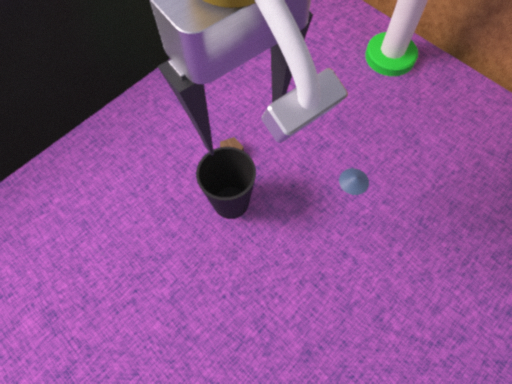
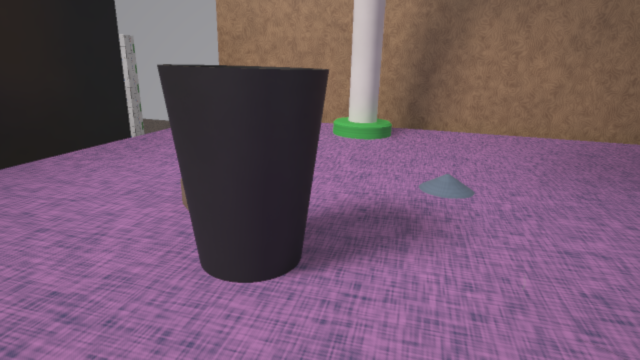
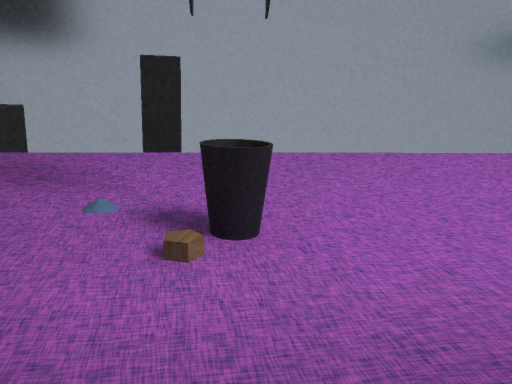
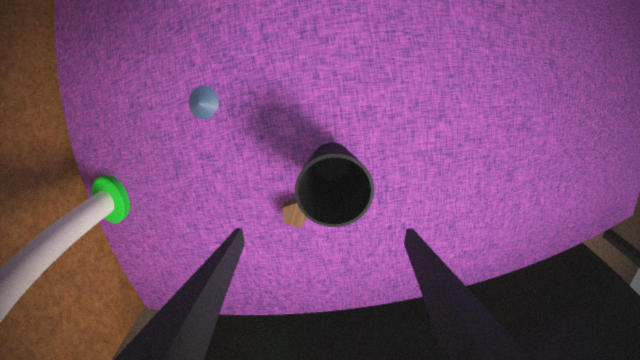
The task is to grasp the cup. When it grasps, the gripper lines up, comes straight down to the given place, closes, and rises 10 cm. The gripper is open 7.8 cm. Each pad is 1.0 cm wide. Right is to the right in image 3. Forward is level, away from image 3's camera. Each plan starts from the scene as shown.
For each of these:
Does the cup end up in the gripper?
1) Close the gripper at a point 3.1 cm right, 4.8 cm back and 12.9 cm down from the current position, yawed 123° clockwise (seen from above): No
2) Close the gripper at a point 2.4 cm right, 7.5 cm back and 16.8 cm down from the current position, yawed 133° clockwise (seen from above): No
